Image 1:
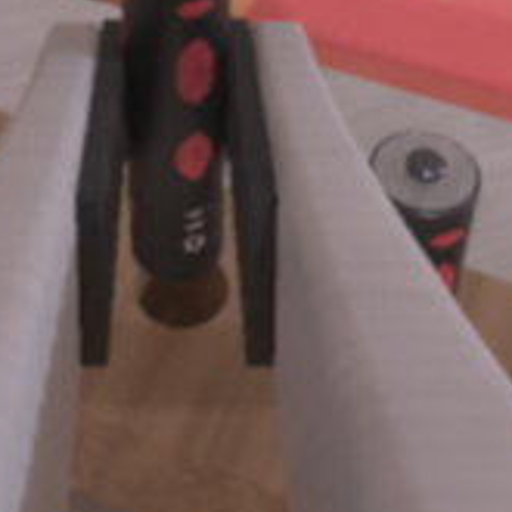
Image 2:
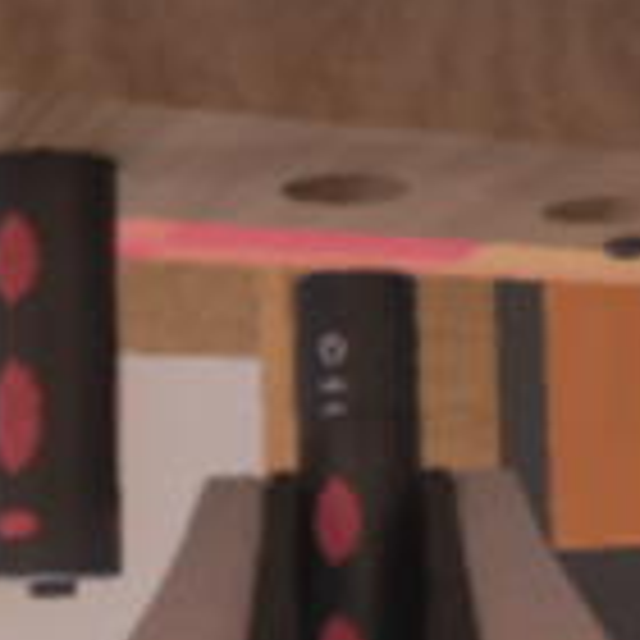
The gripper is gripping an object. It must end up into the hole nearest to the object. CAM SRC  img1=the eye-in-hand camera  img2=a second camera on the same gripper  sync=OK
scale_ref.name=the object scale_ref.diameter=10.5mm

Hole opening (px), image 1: [181, 287]
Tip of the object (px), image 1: [176, 245]
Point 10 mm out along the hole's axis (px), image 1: [181, 232]
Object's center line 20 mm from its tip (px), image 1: [175, 122]
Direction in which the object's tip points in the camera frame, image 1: [0.02, 0.78, 0.62]
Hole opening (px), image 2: [345, 189]
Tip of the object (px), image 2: [354, 277]
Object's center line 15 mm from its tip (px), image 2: [359, 458]
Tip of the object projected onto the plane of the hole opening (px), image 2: [352, 190]
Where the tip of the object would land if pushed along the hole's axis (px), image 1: [176, 285]

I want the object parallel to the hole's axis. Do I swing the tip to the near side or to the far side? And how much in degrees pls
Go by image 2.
0 deg

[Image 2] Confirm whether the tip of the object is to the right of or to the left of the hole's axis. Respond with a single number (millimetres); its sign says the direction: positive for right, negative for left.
+0.6

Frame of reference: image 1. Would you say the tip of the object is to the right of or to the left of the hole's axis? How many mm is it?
0.6 mm left
